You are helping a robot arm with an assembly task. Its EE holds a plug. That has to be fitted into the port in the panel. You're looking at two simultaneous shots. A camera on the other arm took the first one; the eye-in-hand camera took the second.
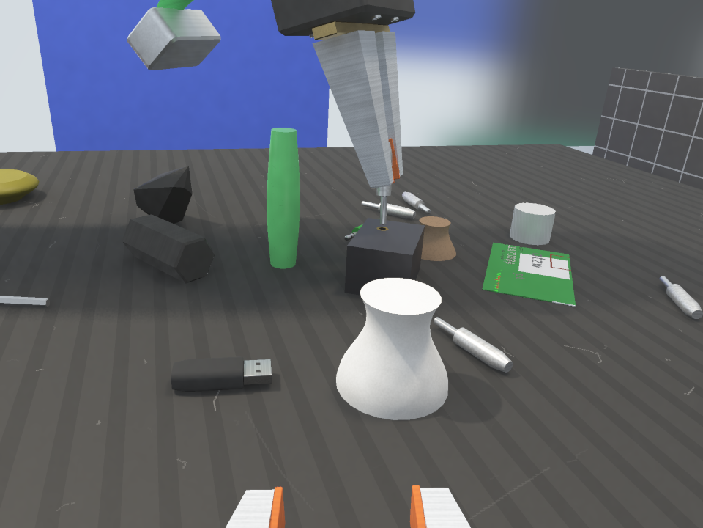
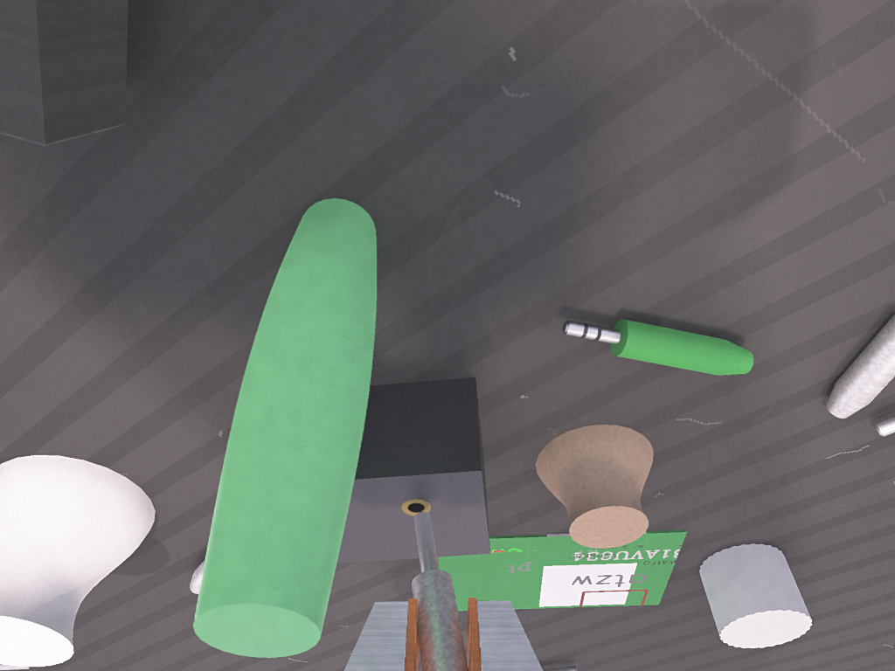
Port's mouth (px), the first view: x=382, y=228
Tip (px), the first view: x=382, y=224
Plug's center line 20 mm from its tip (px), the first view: x=383, y=191
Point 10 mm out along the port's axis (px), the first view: x=383, y=213
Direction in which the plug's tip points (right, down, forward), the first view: [-0.01, 0.97, 0.24]
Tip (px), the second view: x=421, y=515
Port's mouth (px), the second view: x=416, y=507
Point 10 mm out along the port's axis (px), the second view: x=415, y=545
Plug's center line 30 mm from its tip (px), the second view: x=439, y=634
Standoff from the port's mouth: 2.4 mm
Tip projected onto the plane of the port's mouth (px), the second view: x=422, y=506
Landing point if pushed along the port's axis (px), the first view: x=382, y=227
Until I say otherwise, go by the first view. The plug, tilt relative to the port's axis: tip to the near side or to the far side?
Near side
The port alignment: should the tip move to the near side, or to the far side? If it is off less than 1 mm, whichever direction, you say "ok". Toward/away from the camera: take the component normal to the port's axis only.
Near side
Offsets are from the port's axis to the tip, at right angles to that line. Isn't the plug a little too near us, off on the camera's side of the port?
No
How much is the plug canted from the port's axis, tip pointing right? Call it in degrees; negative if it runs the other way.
3
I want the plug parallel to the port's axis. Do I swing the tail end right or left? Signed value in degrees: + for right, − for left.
3
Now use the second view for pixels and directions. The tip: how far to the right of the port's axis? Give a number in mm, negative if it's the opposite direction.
1.4
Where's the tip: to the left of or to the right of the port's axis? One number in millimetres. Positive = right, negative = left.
1.4
